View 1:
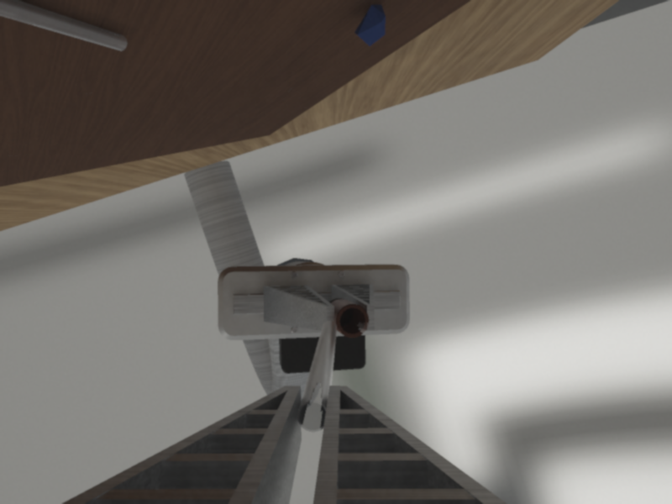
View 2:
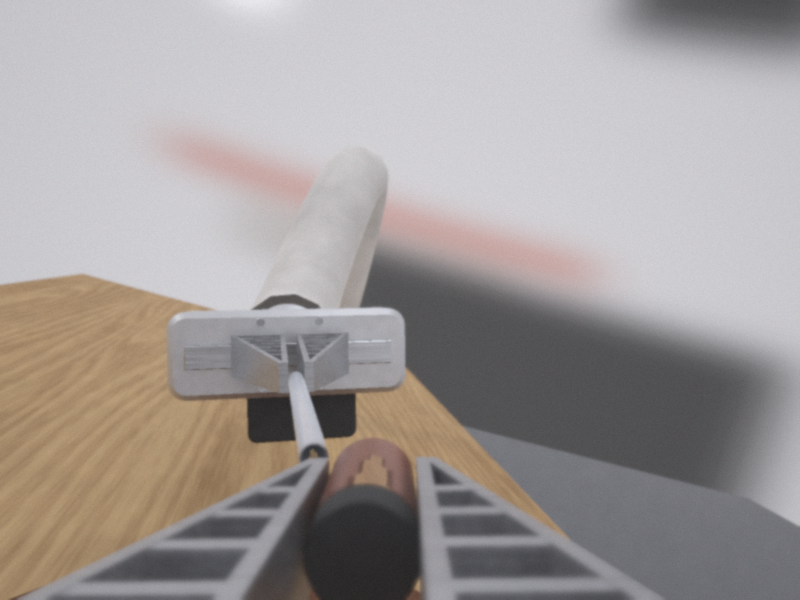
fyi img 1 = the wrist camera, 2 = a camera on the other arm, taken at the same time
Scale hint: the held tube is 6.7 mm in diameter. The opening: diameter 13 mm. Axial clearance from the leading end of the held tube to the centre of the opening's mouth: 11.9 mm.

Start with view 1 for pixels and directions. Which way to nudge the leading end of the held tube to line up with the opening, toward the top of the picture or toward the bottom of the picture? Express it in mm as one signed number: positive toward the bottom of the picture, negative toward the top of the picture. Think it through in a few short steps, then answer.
Tip at (329, 327), opening at (352, 320)
Gap along the axis ≈ 11.9 mm
Pushed straight in, it lands at (325, 324)
Its miss has a component of 3.2 px toward the bottom of the picture
Scale that way ≈ 2.02 px/mm
Offset = 3.2 / 2.02 = 1.6 mm
So: -1.6
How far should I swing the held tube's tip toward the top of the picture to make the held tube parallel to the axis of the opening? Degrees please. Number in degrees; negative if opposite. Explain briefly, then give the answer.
Tip at (329, 327)
50 mm back along its center line: (325, 347)
If it were straight, that would be at (351, 345)
The difference has a component of 1.6 px toward the bottom of the picture
At about 2.69 px/mm, that's 1.6 / 2.69 = 0.6 mm
Its back end leans asin(0.6 / 50) = 1° that way, so its tip points toward the top of the picture
So: -1
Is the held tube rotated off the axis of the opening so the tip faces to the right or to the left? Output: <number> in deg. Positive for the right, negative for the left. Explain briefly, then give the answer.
Tip at (329, 327)
50 mm back along its center line: (325, 347)
If it were straight, that would be at (351, 345)
The difference has a component of 25.2 px to the left
At about 2.64 px/mm, that's 25.2 / 2.64 = 9.5 mm
Its back end leans asin(9.5 / 50) = 11° that way, so its tip points to the right
So: 11
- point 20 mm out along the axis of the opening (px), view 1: (361, 326)
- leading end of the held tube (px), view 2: (313, 457)
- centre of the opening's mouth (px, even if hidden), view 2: (372, 478)
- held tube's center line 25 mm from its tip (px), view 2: (308, 432)
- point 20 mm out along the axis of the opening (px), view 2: (375, 453)
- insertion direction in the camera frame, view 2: [0.01, 0.01, -1.00]
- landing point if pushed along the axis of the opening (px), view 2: (306, 472)
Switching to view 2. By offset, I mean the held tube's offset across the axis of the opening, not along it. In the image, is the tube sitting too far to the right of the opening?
No
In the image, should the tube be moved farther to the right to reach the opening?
Yes
